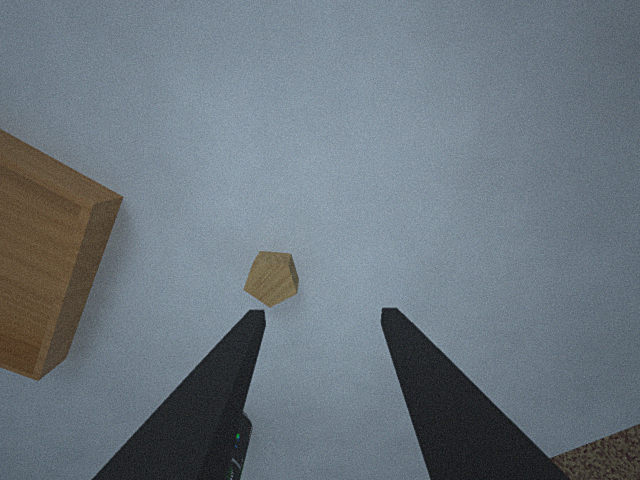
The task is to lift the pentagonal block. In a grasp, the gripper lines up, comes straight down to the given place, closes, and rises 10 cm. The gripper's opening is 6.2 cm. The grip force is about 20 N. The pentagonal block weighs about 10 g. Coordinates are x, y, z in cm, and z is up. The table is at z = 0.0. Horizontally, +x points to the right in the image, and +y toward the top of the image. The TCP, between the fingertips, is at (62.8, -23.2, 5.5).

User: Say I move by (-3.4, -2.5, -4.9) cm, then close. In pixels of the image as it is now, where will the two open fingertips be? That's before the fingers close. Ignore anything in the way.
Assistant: (238, 298) and (318, 297)

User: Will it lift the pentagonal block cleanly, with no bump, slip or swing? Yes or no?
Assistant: No

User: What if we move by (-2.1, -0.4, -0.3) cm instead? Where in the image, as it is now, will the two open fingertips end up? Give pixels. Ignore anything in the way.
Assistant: (230, 318) and (341, 316)
